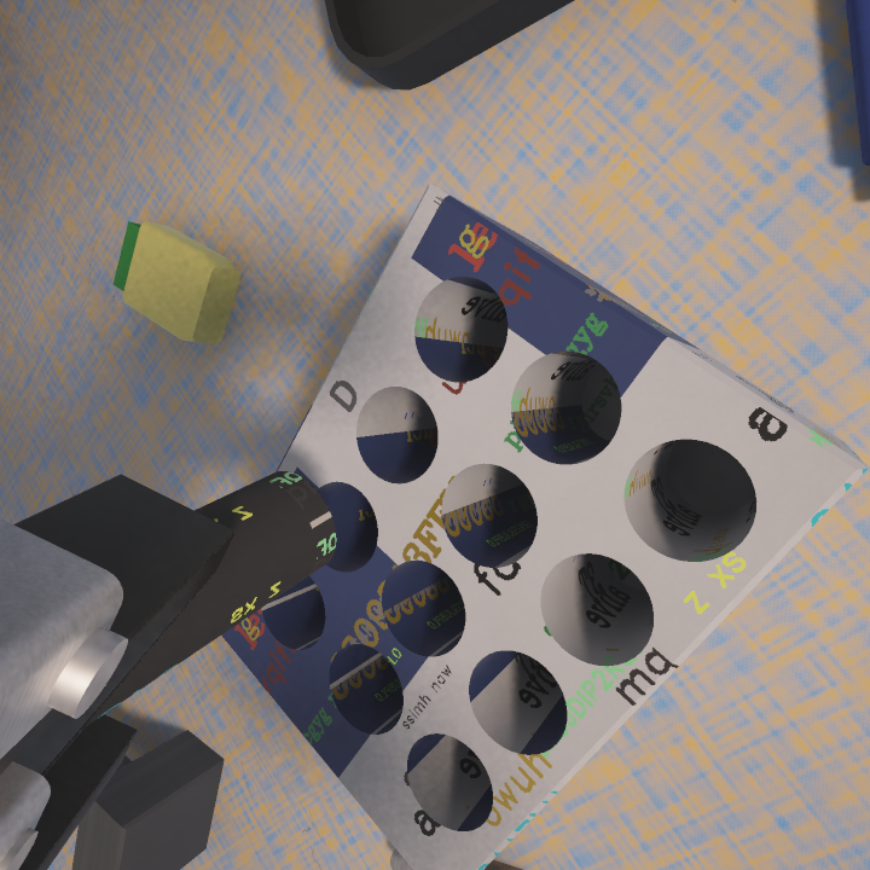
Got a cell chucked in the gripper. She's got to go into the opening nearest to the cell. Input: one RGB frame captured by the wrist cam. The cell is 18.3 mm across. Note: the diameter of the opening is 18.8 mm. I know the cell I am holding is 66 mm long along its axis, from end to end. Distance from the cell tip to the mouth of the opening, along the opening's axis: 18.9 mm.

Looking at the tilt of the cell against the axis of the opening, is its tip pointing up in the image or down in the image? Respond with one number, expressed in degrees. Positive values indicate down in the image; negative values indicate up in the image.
-12

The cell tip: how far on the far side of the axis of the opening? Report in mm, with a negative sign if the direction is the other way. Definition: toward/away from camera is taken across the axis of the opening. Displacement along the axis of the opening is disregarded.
-7.4

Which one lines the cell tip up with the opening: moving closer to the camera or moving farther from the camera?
farther

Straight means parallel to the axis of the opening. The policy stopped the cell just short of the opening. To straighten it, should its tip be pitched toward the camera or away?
Its tip should be pitched away from the camera.

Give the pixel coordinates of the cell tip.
(298, 519)

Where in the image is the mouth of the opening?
(340, 527)

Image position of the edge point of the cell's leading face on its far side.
(269, 526)

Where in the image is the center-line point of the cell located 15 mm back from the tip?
(228, 559)

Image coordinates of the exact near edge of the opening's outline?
(375, 516)

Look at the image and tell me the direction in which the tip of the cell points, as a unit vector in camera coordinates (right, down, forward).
[0.56, -0.31, 0.77]

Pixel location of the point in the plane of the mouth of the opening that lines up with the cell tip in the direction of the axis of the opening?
(363, 501)

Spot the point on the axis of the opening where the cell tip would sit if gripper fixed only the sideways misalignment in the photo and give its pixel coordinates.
(274, 548)

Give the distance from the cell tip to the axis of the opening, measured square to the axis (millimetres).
8.3 mm

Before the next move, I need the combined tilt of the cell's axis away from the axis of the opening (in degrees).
16°
